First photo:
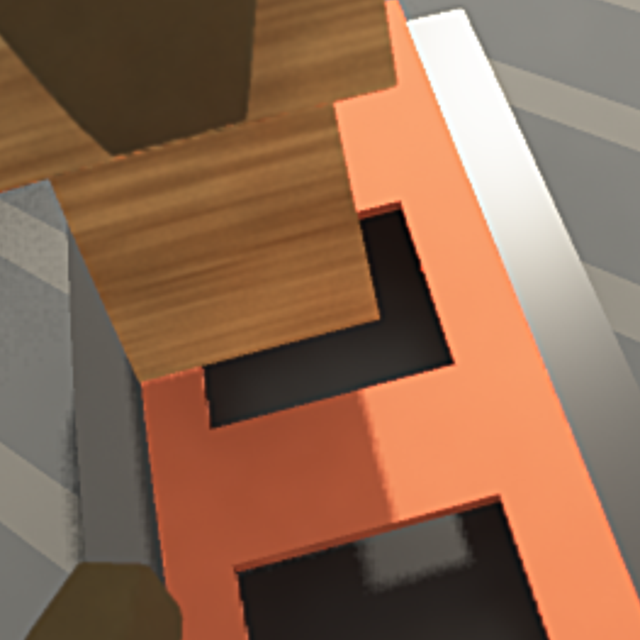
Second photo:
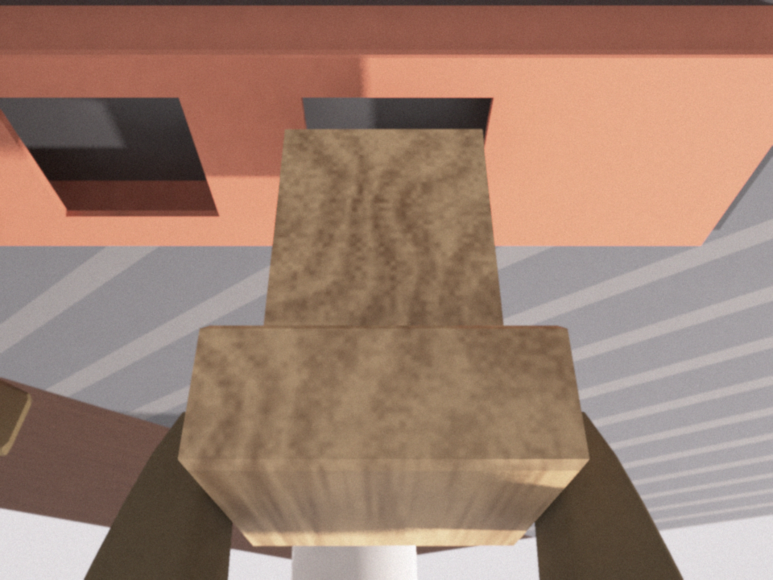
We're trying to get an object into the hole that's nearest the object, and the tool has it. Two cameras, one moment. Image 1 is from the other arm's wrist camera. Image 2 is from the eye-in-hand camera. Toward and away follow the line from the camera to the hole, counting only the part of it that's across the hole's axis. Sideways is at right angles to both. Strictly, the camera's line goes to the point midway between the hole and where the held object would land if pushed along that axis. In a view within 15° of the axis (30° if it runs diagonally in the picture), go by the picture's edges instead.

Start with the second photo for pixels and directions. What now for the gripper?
Shift the object 2.5 mm to the right and 7.7 mm further from the camera. Then guide it straight in.
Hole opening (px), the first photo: [310, 306]
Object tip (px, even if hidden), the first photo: [243, 268]
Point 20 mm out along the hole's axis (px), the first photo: [284, 210]
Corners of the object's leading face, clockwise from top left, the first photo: [131, 224], [332, 171], [373, 320], [146, 380]
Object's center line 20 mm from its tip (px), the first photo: [210, 162]
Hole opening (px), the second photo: [395, 163]
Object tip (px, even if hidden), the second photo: [383, 189]
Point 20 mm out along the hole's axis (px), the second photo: [396, 241]
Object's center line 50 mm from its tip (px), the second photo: [383, 448]
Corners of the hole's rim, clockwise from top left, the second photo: [300, 97], [493, 97], [471, 216], [317, 216]
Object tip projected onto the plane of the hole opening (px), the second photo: [383, 137]
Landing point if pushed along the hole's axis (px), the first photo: [264, 332]
